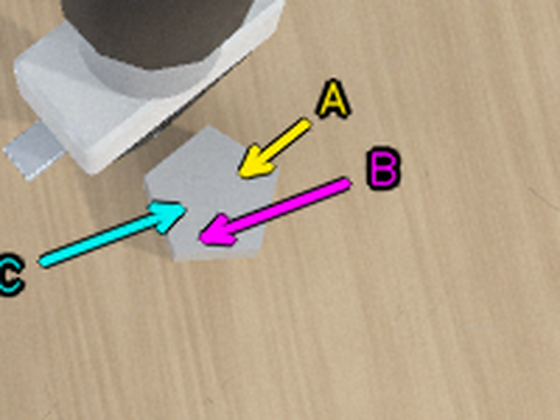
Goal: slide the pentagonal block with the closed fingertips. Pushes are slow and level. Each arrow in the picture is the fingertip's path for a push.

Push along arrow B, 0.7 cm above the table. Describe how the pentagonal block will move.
It slides, and turns clockwise by about 35° (seen from above).
